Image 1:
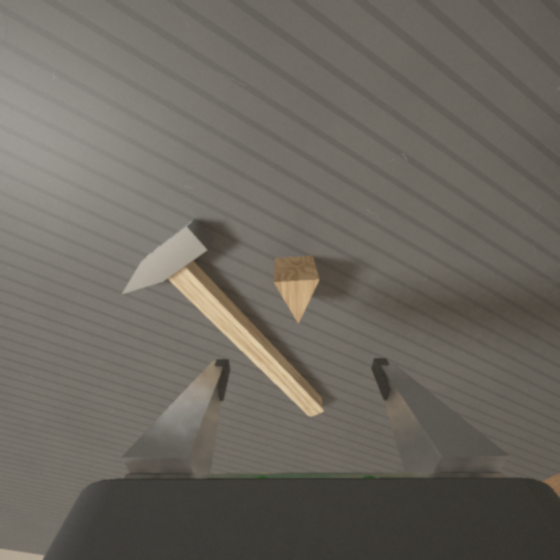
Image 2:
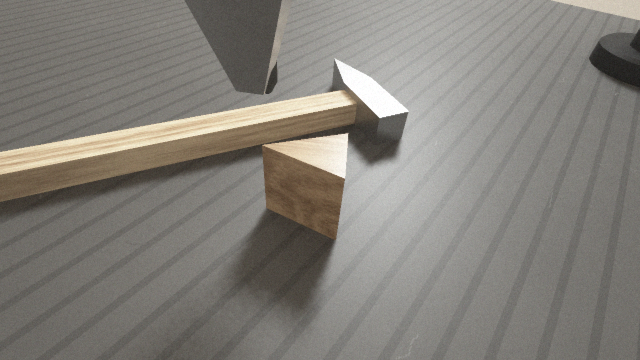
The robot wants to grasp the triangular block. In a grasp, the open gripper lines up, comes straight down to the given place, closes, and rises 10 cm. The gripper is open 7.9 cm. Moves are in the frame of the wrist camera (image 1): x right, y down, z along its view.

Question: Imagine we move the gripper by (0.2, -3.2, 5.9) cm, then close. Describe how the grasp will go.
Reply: It's held firmly, and lifts cleanly.
